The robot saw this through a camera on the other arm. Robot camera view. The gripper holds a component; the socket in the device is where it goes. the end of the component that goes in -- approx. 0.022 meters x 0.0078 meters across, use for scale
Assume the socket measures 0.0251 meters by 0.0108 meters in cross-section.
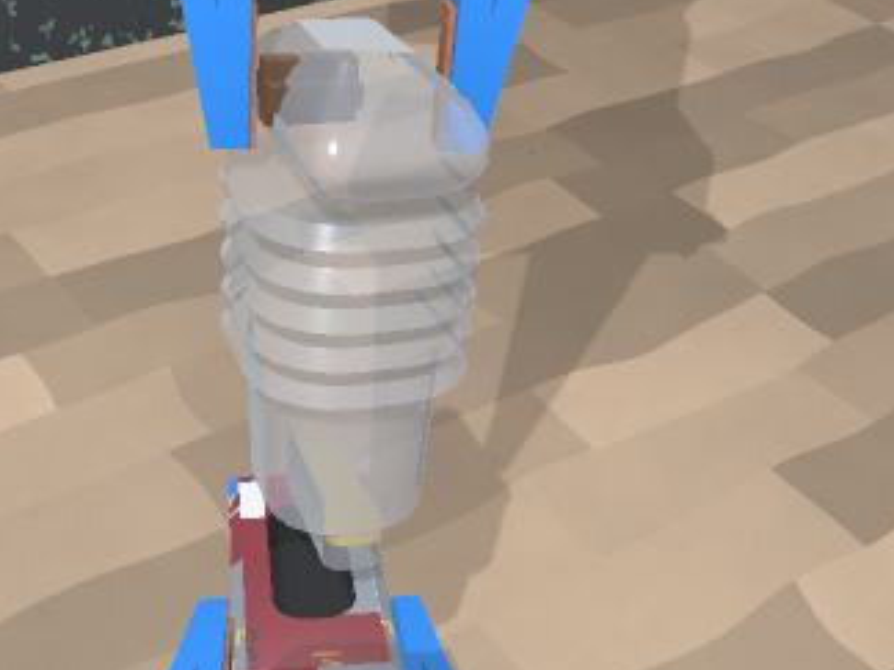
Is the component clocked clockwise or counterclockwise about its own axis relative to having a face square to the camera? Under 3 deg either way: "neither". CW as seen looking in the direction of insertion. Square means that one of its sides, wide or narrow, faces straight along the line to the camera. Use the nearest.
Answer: counterclockwise

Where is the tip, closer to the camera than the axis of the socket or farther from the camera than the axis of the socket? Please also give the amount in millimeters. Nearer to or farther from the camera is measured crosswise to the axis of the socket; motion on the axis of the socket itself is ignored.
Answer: 0 mm

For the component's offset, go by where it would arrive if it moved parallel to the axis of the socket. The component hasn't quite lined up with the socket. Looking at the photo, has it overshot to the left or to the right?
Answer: It has overshot to the right.

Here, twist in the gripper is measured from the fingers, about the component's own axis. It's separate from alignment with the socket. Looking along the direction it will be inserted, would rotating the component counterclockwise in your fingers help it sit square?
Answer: No

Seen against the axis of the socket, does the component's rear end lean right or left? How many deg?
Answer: right, 2 deg

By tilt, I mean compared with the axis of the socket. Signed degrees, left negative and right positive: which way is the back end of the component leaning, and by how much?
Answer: +2°

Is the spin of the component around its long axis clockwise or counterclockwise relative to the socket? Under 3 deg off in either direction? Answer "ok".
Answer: counterclockwise

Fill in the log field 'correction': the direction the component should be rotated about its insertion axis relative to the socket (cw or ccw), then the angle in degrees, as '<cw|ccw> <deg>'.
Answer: cw 12
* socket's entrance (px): (309, 557)
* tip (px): (332, 520)
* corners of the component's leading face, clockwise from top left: (284, 479), (335, 472), (384, 565), (328, 574)
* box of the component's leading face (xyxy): [284, 472, 384, 574]
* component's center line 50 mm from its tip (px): (351, 147)
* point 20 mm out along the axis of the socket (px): (307, 432)
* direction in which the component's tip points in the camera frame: [-0.05, 0.81, 0.58]
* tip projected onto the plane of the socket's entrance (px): (332, 558)
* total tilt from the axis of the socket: 2 deg
